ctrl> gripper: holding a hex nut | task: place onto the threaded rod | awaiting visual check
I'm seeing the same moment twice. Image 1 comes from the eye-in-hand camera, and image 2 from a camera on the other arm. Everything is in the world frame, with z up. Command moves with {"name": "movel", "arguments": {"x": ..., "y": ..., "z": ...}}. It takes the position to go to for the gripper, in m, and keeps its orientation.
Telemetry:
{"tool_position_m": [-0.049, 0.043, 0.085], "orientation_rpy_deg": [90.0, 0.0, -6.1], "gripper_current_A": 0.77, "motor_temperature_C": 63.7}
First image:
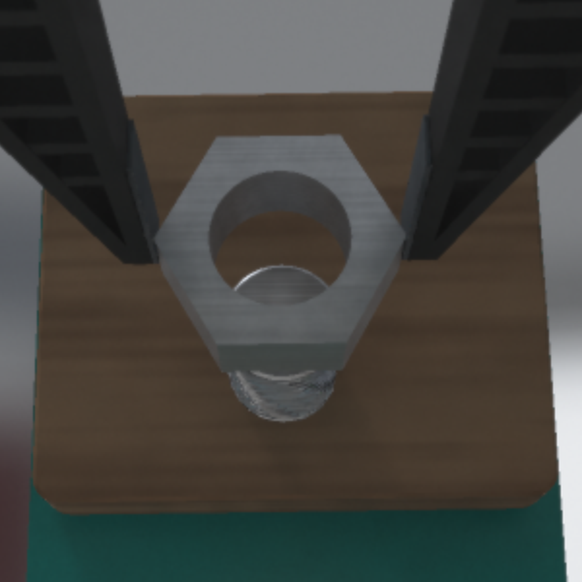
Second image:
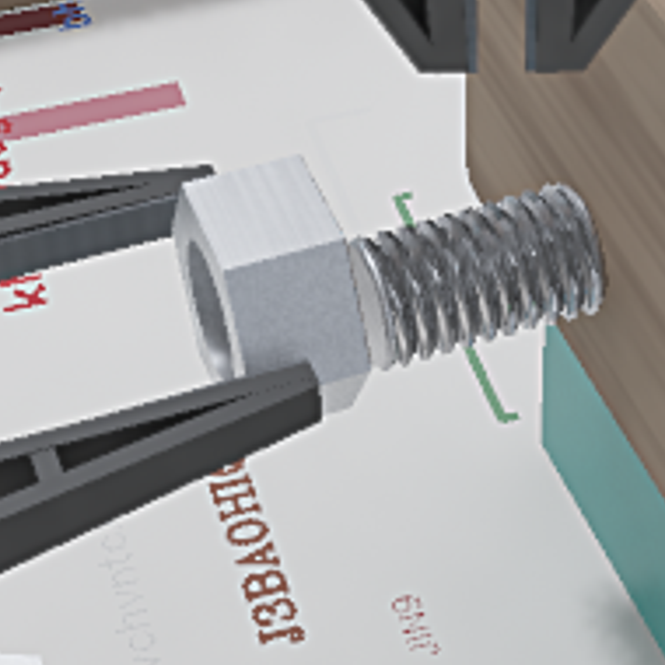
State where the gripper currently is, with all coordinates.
[-0.049, 0.043, 0.085]
